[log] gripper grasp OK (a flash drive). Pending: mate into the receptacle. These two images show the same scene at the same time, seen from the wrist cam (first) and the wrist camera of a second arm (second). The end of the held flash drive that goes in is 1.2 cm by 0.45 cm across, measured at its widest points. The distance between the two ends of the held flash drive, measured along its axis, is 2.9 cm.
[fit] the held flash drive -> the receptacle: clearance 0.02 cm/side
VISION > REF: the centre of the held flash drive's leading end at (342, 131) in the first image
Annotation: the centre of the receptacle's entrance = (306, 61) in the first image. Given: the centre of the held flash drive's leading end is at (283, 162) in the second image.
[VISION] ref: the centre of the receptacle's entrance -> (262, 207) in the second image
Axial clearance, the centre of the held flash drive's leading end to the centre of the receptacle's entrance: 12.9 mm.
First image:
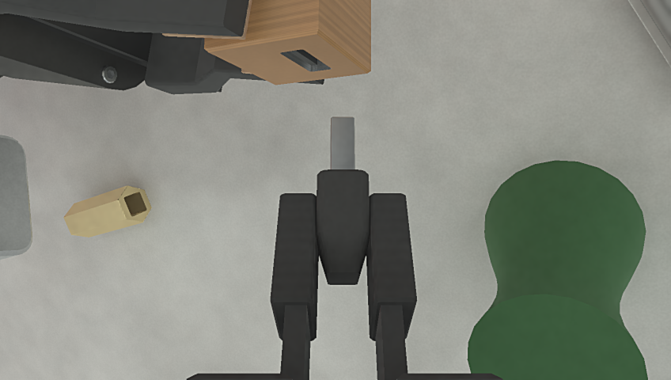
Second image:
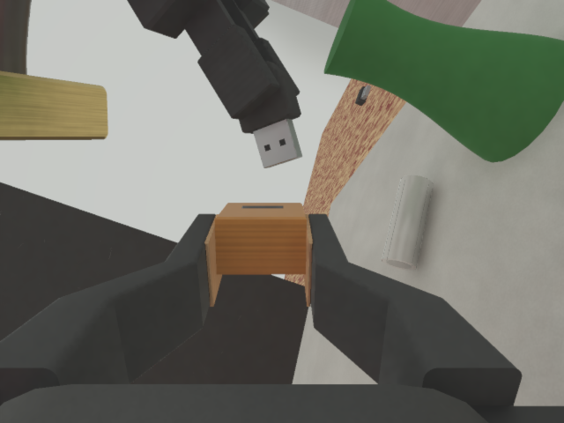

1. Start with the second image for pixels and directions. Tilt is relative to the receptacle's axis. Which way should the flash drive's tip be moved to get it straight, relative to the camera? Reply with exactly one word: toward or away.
away
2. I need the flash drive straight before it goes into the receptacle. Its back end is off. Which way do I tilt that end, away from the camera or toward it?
Toward the camera.
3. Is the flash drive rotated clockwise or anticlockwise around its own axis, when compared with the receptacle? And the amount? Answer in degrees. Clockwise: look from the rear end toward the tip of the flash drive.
clockwise, 24.2°
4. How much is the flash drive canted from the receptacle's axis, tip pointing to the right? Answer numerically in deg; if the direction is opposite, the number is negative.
16.1
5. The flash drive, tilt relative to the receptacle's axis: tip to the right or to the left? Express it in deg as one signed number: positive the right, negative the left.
16.1
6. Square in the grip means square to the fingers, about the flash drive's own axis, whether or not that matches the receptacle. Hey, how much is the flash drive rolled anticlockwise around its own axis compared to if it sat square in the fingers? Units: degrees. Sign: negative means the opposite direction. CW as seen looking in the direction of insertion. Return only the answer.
0.0
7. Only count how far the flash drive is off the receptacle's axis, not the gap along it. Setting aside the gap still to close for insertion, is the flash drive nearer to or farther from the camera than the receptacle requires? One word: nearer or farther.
farther
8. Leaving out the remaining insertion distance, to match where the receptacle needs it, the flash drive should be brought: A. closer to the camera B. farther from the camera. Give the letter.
A
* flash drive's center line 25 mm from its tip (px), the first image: (342, 254)
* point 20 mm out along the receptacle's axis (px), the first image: (305, 164)
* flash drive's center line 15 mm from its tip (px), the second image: (269, 115)
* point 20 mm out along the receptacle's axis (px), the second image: (261, 139)
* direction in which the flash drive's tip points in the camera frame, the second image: [0.28, 0.96, 0.06]
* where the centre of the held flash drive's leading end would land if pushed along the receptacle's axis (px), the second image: (283, 204)
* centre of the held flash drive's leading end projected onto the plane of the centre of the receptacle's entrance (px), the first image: (342, 67)
